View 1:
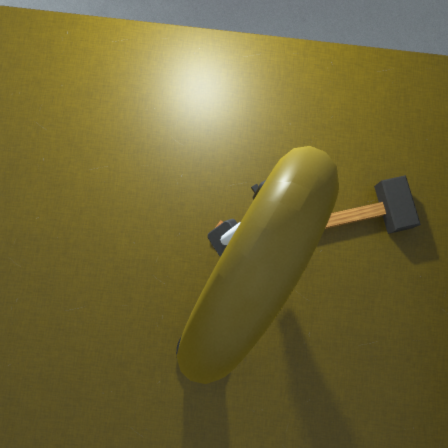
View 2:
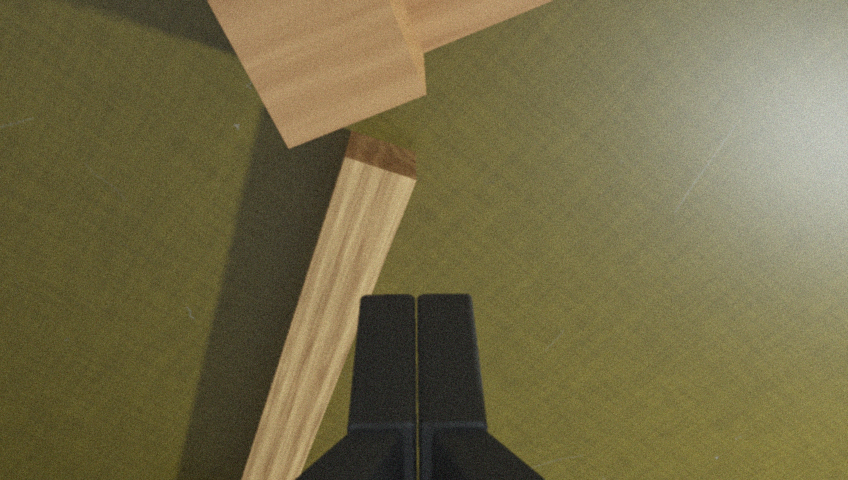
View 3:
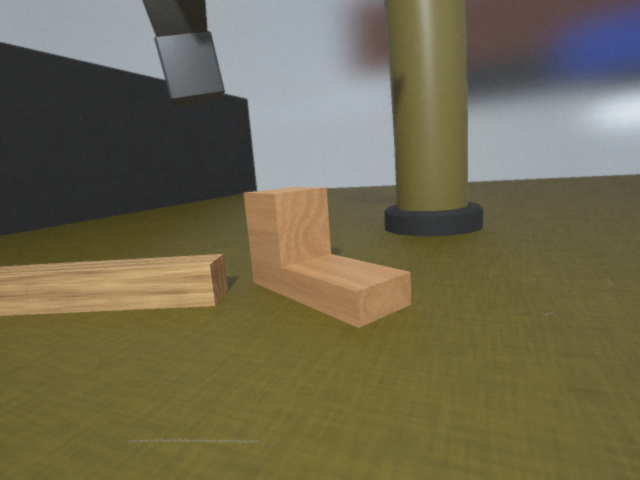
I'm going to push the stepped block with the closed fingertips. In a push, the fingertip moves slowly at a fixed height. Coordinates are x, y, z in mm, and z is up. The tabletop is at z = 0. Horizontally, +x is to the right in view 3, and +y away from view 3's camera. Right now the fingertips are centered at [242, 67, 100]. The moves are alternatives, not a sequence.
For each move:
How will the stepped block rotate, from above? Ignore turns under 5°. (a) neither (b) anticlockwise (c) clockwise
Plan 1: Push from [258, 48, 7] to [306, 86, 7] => b
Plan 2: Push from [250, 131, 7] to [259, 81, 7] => b
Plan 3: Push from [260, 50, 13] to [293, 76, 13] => b
